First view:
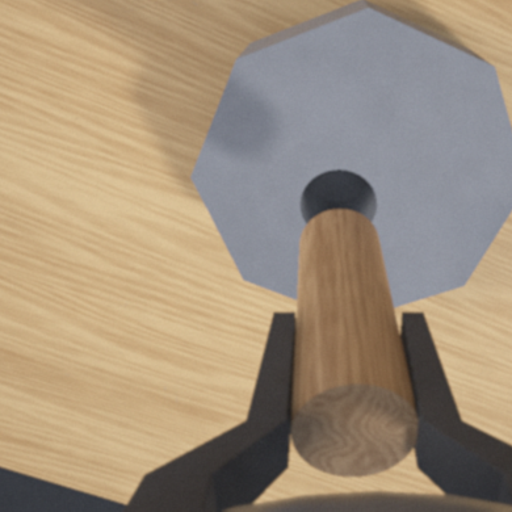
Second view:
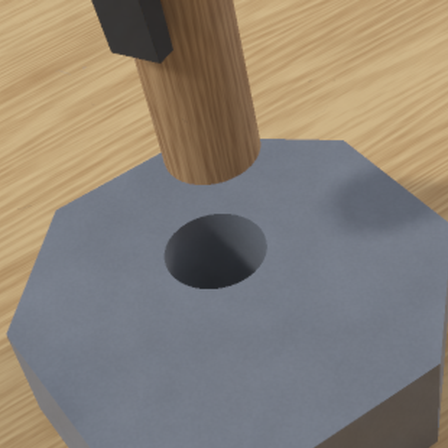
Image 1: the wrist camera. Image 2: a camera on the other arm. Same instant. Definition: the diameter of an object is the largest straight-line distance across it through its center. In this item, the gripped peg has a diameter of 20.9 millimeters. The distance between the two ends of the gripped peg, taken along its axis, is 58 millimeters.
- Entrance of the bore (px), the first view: [338, 205]
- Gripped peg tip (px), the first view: [339, 244]
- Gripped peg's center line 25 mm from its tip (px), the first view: [344, 305]
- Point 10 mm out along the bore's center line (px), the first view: [339, 219]
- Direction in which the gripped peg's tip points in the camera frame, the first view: [-0.02, -0.38, 0.92]
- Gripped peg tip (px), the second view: [212, 150]
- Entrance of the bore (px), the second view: [215, 250]
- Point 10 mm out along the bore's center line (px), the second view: [209, 220]
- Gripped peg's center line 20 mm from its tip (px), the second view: [193, 74]
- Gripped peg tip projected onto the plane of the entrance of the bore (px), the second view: [231, 255]
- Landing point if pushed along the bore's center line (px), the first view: [337, 192]
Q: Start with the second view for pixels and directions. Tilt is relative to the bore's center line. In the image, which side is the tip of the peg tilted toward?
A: Right
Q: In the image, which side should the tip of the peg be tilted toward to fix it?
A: Left
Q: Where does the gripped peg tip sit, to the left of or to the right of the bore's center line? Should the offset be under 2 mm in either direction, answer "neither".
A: Right
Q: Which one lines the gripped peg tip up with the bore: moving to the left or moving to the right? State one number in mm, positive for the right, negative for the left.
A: -3.5
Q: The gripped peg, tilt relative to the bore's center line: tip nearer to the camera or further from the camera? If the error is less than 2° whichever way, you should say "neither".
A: neither
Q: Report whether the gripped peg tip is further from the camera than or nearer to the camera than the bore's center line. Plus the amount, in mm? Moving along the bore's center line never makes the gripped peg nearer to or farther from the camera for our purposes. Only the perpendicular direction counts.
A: 2.6 mm nearer
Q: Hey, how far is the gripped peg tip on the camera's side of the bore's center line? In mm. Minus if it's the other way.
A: 2.6
